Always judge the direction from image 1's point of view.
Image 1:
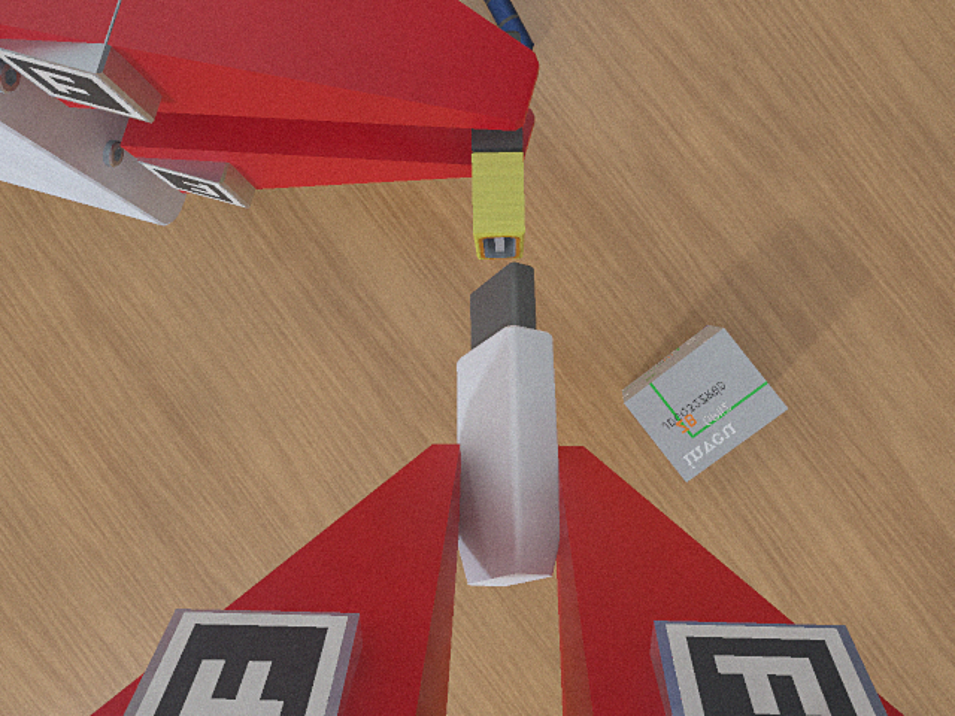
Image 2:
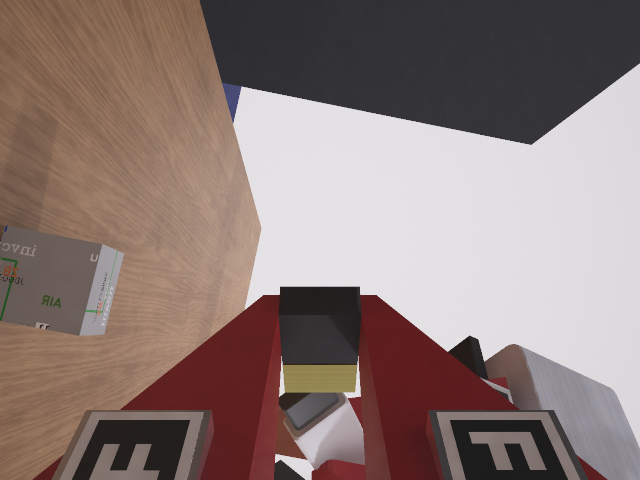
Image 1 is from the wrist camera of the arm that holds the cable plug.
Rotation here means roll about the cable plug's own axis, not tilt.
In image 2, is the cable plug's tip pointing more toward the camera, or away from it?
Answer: Toward
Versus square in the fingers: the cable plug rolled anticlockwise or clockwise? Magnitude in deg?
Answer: 31.1 degrees clockwise
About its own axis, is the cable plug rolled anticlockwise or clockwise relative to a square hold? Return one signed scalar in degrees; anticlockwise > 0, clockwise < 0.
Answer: -31.1
